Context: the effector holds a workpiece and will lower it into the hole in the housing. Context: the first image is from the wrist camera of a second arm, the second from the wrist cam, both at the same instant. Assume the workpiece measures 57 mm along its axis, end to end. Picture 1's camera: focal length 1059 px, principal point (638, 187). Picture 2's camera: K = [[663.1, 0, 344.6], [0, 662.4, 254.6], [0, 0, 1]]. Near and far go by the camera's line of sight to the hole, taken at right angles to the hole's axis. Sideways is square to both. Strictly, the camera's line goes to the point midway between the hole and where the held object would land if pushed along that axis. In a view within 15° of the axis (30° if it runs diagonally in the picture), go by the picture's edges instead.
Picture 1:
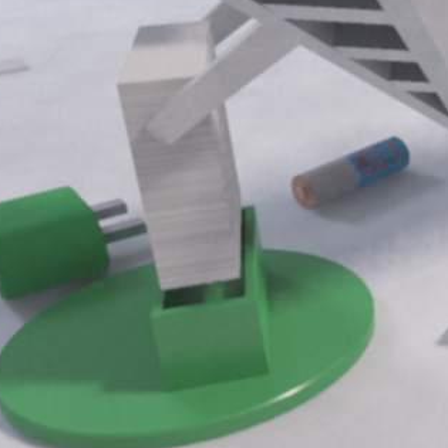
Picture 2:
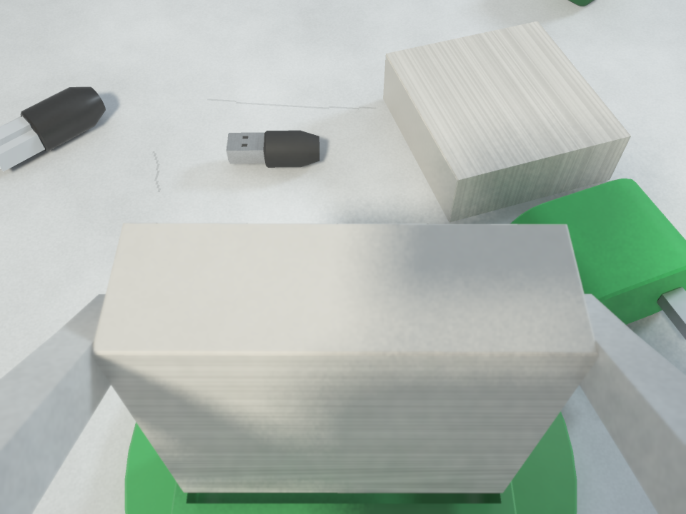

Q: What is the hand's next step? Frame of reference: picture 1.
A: It's lined up and straight, so guide it straight in.
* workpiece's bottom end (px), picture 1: (205, 239)
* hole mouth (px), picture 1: (207, 254)
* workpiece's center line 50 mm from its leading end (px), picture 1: (172, 73)
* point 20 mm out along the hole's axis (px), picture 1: (195, 191)
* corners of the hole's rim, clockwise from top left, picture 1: (175, 218), (245, 209), (245, 296), (162, 309)
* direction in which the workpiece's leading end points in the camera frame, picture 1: [0.02, 0.92, 0.39]
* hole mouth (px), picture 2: (343, 450)
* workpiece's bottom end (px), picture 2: (343, 442)
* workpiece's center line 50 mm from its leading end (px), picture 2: (345, 312)
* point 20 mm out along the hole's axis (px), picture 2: (343, 412)
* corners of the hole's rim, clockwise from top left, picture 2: (199, 401), (487, 401), (501, 503), (186, 503)
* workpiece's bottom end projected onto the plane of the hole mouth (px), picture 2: (343, 450)
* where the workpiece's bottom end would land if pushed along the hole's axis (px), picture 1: (208, 254)
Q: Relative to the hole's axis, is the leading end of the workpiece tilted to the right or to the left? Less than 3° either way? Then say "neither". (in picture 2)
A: neither
